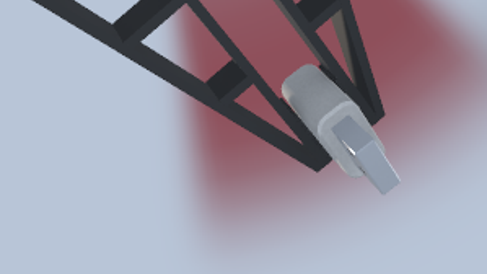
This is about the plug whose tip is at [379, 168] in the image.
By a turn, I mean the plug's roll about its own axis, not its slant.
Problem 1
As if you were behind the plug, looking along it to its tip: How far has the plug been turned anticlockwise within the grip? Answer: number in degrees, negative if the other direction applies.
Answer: 3.0

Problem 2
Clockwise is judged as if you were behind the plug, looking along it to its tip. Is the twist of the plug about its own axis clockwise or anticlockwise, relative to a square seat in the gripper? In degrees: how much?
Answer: 3.0° anticlockwise
